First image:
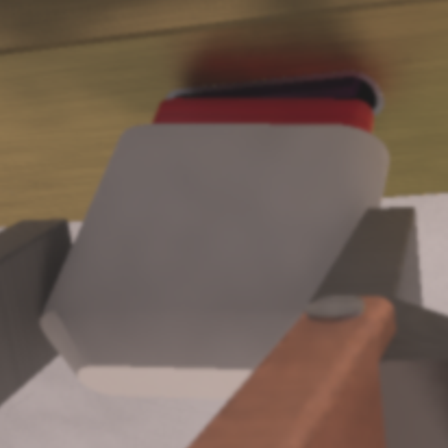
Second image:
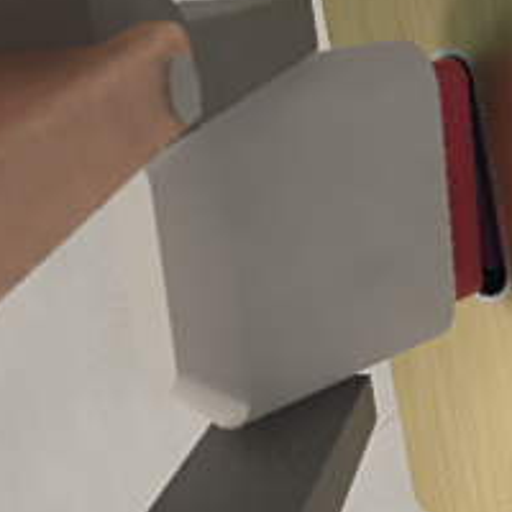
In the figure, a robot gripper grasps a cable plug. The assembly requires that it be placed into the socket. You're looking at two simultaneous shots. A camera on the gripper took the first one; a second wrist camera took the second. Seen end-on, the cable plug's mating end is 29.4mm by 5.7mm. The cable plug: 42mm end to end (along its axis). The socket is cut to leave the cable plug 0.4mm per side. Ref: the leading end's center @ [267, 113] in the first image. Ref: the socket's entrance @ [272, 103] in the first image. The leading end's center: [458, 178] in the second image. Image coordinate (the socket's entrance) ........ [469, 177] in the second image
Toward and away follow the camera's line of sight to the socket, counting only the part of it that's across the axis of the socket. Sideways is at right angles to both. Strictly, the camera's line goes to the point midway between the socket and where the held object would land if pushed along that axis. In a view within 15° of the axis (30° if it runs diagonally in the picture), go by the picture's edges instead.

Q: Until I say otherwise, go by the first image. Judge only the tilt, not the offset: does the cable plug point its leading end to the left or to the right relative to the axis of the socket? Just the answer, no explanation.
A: left
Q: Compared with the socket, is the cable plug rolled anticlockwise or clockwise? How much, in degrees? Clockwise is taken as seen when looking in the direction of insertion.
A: clockwise, 10°
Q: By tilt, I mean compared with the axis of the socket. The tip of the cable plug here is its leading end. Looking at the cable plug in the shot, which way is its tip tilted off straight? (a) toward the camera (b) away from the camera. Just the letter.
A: a
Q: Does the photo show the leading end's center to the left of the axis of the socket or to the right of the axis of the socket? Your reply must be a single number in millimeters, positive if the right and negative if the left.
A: -0.2
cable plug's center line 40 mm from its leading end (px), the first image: [185, 370]
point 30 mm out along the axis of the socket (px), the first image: [198, 269]
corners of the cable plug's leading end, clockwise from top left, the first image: [154, 96], [369, 98], [377, 129], [168, 127]
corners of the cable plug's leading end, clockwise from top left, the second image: [431, 57], [467, 59], [484, 297], [450, 289]
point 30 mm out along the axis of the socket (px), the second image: [279, 226]
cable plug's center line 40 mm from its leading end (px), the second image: [158, 269]
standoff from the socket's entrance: 2.1 mm
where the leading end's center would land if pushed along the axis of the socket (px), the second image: [469, 175]
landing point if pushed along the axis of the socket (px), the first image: [271, 103]
